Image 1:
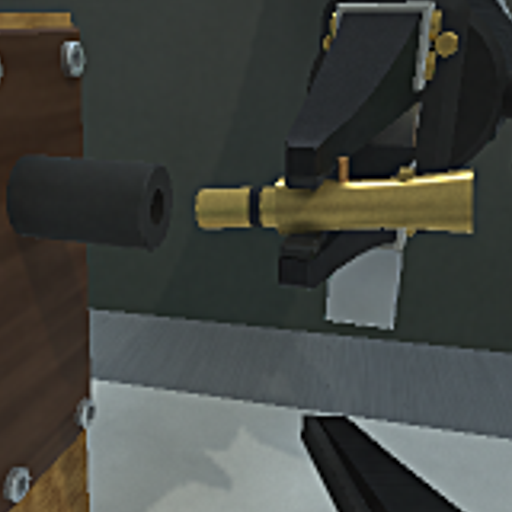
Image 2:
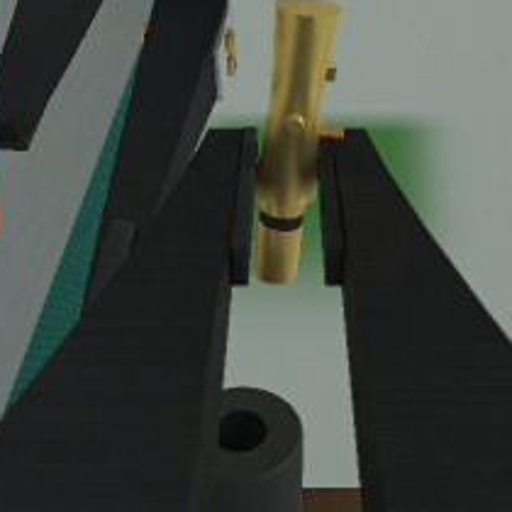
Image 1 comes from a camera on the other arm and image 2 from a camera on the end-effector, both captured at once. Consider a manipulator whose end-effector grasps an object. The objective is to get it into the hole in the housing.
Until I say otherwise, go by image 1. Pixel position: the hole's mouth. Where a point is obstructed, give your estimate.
(158,207)

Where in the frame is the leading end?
(201,209)

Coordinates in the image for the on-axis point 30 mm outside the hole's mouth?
(352,225)

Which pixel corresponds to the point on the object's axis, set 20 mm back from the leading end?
(352,204)

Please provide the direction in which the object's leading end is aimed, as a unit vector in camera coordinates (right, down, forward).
[-0.91, -0.02, 0.42]

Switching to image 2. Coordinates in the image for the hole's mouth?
(239,429)

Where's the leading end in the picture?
(274,271)

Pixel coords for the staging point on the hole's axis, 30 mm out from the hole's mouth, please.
(235,181)

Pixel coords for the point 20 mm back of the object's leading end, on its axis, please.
(293,119)

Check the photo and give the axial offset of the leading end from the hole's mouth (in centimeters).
1.1

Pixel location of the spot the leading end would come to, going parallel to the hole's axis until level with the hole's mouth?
(274,352)

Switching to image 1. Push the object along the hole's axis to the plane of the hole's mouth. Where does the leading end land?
(126,202)

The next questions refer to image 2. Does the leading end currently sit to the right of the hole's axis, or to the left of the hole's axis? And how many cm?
0.4 cm right

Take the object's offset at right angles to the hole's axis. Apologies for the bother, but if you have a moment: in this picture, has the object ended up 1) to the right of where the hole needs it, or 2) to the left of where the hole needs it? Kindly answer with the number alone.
1

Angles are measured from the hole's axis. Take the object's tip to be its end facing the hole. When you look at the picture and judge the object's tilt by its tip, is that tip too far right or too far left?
The tip is too far left.

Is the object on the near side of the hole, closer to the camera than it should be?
No

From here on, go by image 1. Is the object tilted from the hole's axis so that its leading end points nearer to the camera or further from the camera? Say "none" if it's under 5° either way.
none

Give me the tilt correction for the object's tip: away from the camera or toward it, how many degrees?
Toward the camera, 2°
